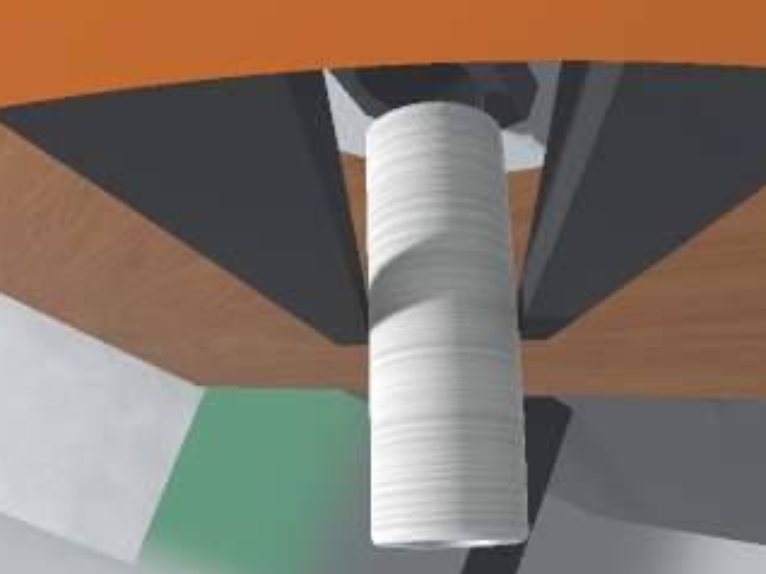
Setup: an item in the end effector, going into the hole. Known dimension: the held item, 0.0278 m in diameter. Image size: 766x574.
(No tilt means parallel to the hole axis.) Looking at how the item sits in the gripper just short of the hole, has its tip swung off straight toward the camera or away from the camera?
Its tip has swung 6° away from the camera.

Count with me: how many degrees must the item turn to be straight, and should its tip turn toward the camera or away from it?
6 degrees, toward the camera.

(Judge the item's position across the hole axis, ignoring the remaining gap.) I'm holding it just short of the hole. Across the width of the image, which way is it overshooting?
To the right.

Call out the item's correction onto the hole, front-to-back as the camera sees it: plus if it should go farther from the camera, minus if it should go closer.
-4.8 mm

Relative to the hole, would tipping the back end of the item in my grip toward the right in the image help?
No

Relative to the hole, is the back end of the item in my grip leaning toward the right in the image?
Yes
